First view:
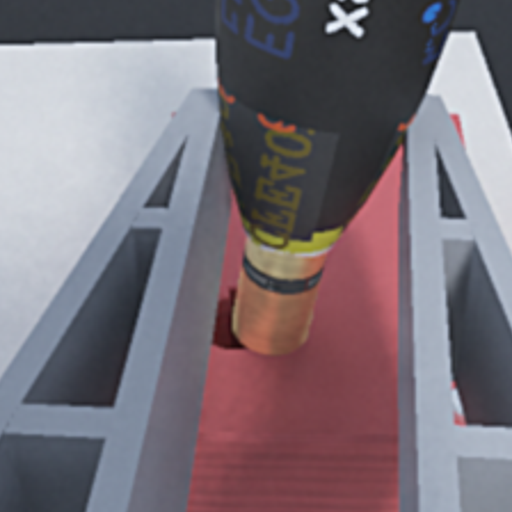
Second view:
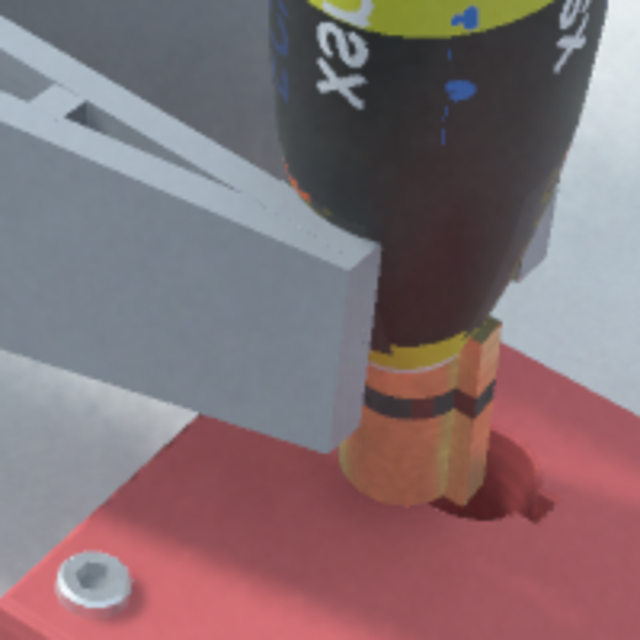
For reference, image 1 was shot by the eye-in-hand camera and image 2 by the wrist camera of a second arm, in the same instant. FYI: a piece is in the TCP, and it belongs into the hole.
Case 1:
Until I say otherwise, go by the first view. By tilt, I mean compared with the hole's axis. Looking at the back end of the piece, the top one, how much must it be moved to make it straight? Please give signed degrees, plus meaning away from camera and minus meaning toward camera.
+2°
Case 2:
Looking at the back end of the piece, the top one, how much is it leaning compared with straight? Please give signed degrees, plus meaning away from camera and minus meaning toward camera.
-2°
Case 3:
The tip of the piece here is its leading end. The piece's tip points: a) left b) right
a
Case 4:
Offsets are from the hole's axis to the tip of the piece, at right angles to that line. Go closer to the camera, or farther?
Farther.
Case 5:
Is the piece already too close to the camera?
Yes
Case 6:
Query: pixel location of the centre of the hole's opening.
(236, 320)
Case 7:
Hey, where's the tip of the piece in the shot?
(269, 328)
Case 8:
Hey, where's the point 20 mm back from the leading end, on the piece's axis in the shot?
(292, 216)
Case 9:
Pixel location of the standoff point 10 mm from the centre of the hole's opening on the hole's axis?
(233, 266)
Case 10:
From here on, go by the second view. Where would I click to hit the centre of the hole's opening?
(472, 468)
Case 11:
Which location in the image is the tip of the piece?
(402, 456)
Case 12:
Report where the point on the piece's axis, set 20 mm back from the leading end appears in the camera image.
(415, 296)
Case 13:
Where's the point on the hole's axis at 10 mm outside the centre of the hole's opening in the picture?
(493, 381)
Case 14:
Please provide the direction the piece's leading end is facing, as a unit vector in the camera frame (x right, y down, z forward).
[0.05, 0.62, 0.78]
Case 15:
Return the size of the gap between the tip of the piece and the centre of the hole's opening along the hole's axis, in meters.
0.0025
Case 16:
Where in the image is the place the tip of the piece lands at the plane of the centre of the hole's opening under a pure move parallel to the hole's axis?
(397, 478)
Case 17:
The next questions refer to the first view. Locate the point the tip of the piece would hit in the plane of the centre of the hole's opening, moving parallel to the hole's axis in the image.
(270, 341)
